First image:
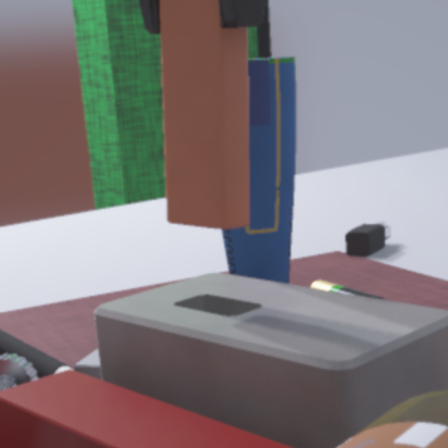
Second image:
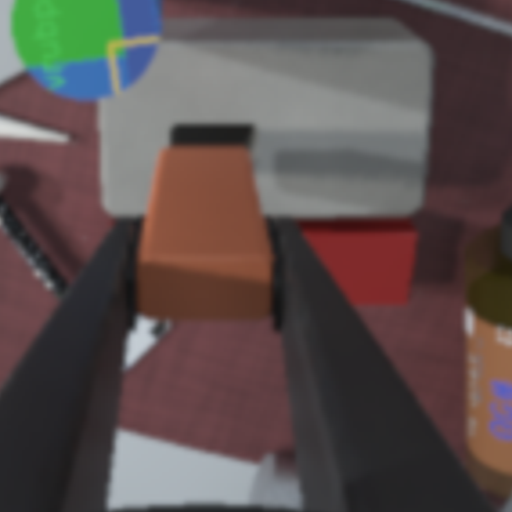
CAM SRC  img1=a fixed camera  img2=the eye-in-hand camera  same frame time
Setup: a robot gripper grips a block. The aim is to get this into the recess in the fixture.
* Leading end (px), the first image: (207, 224)
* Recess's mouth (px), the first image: (217, 304)
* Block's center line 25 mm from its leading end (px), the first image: (205, 137)
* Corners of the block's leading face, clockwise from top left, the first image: (166, 223), (194, 219), (250, 225), (221, 229)
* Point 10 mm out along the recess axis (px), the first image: (214, 272)
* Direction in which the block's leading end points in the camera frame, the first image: [0.01, 0.96, 0.27]
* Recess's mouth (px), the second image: (214, 147)
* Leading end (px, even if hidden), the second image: (204, 169)
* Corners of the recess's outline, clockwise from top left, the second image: (168, 123), (260, 122), (259, 171), (169, 171)
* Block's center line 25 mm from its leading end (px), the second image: (204, 196)
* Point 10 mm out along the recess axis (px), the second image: (214, 158)
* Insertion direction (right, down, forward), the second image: [0.00, -0.21, 0.98]
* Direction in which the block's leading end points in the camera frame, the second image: [0.00, -0.14, 0.99]
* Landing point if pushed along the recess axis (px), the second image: (204, 143)
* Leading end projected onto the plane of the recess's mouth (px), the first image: (213, 302)
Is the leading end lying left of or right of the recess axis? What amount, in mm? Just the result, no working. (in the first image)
1.1 mm left
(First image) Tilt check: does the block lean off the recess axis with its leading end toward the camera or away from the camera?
Toward
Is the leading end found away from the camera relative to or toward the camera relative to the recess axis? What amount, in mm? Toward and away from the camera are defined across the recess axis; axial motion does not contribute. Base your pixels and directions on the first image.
3.1 mm away
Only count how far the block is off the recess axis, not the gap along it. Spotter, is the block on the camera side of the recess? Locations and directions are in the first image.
No
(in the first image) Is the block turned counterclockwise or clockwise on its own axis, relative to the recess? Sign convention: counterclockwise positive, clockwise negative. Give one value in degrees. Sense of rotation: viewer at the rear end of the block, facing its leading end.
0
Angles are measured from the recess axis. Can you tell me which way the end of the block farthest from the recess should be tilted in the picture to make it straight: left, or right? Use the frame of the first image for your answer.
Left
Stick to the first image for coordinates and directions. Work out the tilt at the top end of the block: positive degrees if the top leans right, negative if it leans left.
+3°
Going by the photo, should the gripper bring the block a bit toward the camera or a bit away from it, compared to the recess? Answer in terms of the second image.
A bit away from the camera, 1.4 mm.
